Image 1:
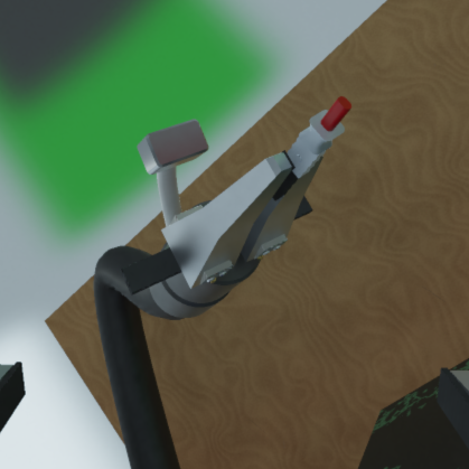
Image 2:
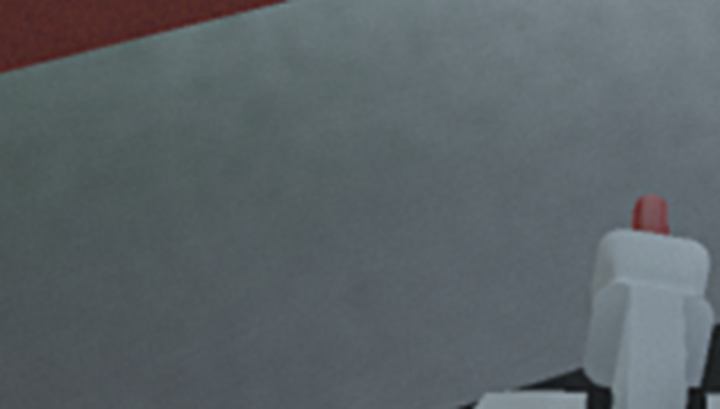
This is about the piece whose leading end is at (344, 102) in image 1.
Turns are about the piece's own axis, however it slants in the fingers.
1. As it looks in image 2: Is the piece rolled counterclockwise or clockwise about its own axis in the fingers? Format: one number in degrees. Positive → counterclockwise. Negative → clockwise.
-9.2

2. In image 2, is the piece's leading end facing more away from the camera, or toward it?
Away

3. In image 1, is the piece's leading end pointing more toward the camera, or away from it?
Toward
